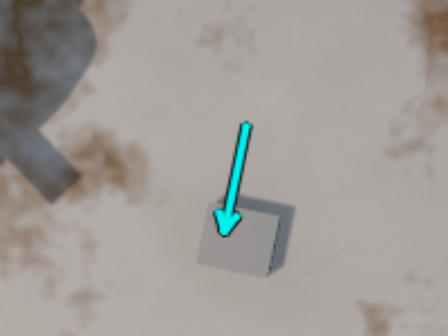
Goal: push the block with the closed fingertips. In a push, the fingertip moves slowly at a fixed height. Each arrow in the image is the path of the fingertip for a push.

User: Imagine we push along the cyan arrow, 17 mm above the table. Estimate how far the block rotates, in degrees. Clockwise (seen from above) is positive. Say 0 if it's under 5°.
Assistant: -26
